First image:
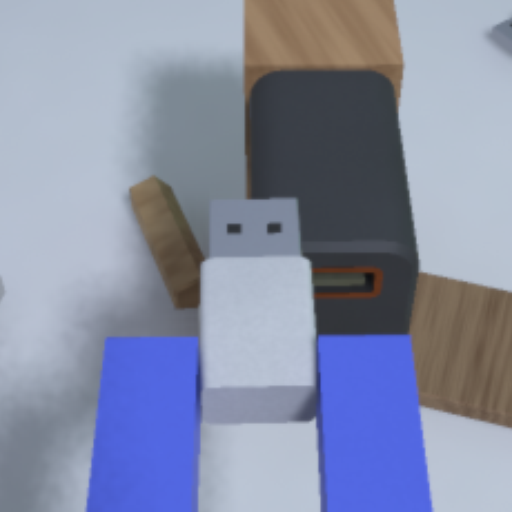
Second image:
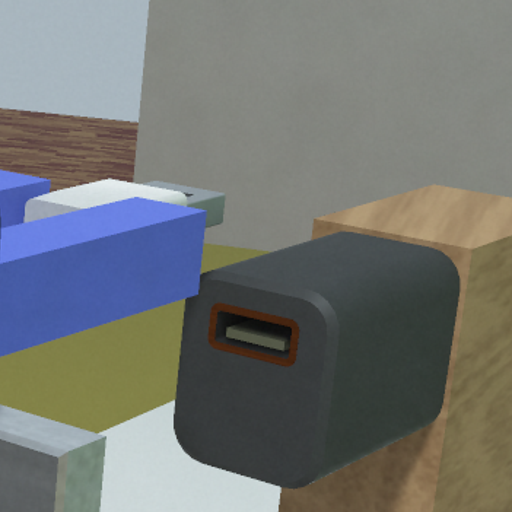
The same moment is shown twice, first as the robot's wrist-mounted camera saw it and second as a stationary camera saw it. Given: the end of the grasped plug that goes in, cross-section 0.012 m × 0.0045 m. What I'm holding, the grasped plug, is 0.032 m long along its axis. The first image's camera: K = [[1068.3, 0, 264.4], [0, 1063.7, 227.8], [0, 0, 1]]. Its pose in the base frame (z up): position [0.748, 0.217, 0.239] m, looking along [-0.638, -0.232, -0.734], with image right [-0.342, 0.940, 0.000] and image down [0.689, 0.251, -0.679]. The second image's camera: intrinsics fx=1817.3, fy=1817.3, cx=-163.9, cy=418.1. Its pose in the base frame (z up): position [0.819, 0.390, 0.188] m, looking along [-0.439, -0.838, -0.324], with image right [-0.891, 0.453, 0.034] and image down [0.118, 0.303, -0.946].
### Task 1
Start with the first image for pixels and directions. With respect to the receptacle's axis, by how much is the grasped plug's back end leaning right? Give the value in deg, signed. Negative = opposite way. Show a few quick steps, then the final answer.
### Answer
Leading end at (253,209)
30 mm back along its center line: (259,392)
If it were straight, that would be at (254,392)
The difference has a component of 4.5 px right
At about 8.47 px/mm, that's 4.5 / 8.47 = 0.5 mm
Its back end leans asin(0.5 / 30) = 1° that way, so its leading end points left
So: 1

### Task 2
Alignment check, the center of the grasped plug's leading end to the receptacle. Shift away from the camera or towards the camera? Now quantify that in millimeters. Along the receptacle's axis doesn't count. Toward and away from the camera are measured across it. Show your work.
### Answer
The first image: leading end at (253,209), receptacle at (333,282)
The second image: leading end at (188,201), receptacle at (252,334)
Let g be the gap along the axis, d the offset away from the first image's camera, and s the offset to the right in the first image
s ≈ -11.0 mm
In the first image it looks -10.8 mm out along the axis: 0.77 g + 0.64 d + 0.03 s = -10.8
In the second image it looks -21.4 mm across the axis (down is positive): 0.89 d + 0.46 s = -21.4
Solving: g = 1.7 mm, d = -18.4 mm
So: 18.4 mm away

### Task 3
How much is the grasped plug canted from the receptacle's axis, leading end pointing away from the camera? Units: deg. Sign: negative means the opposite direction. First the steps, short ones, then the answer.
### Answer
If it were straight, the grasped plug would be seen about 46° from end-on
It's seen about 46° from end-on
Its back end leans 46 - 46 = 0°
So: 0

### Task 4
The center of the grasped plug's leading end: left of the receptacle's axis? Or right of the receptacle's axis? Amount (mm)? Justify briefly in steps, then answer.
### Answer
Leading end at (253,209), receptacle at (333,282)
Gap along the axis ≈ 1.6 mm
Pushed straight in, it lands at (253,200)
Its miss has a component of 76.2 px left
Scale that way ≈ 6.93 px/mm
Offset = 76.2 / 6.93 = 11.0 mm
So: 11.0 mm left
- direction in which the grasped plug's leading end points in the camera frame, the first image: [-0.03, -0.73, 0.68]
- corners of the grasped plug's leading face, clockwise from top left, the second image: (155,180), (226,193), (223,223), (152,209)
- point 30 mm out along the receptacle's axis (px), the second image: (138,375)
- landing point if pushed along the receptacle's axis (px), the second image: (194,200)

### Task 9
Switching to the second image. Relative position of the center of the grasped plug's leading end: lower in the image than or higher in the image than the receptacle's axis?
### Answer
higher

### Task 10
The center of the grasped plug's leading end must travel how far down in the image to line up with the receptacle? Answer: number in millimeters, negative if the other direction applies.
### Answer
21.3
